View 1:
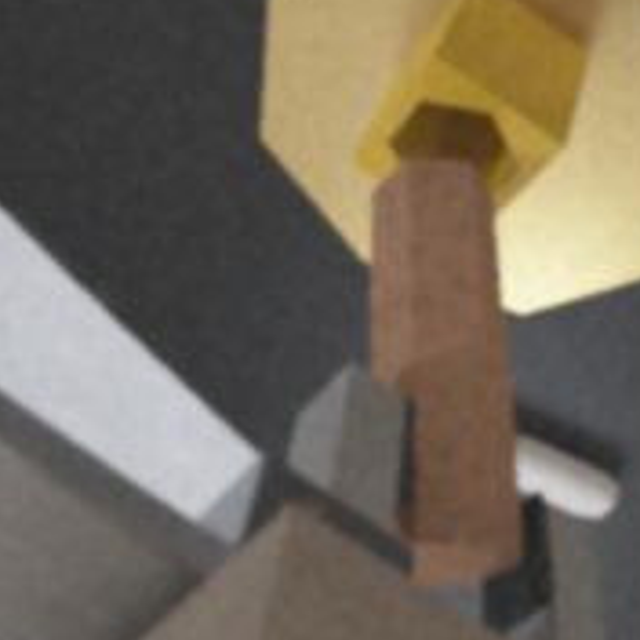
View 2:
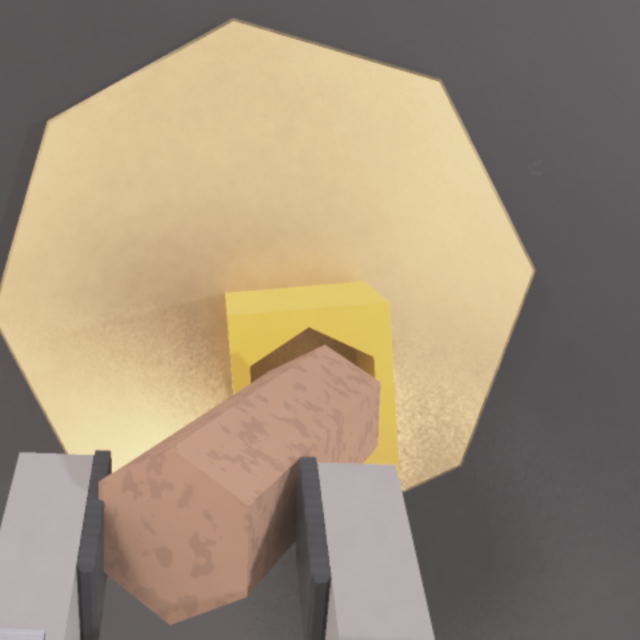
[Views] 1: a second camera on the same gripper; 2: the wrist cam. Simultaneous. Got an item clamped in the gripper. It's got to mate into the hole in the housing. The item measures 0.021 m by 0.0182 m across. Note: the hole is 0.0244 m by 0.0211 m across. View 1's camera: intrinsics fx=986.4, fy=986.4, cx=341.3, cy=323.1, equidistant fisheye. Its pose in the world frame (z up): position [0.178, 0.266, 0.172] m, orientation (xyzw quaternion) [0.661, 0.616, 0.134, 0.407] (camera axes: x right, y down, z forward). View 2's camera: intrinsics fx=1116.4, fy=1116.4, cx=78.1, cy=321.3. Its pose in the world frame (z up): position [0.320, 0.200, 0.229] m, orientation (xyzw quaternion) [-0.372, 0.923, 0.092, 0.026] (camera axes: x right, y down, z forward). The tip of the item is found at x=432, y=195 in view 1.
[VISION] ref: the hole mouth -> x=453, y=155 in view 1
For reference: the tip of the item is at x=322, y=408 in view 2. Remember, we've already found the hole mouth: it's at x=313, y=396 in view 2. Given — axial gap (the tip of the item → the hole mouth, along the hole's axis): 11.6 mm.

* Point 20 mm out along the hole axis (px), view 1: x=422, y=227
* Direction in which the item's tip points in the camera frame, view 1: [0.01, -0.85, 0.53]
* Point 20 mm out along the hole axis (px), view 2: x=325, y=423
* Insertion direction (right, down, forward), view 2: [0.12, -0.15, 0.98]
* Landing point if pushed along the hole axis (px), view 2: x=316, y=392
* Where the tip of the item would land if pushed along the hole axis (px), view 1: x=449, y=155
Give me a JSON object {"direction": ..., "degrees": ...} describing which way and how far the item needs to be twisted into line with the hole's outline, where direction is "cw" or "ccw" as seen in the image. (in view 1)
{"direction": "ccw", "degrees": 6}
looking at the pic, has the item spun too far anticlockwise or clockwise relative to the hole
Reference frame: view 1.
clockwise
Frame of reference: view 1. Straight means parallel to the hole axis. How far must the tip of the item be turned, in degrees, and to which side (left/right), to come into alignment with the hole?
20 degrees, right
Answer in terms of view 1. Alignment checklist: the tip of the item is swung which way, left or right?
left
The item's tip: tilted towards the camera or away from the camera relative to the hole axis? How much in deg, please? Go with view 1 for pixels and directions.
Towards, 6°
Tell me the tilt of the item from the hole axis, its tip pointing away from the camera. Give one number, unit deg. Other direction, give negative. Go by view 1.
-6
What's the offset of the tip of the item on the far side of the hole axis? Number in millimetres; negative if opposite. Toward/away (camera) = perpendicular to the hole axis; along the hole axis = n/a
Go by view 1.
0
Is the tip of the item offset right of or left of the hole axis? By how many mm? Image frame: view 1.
Left, 1 mm
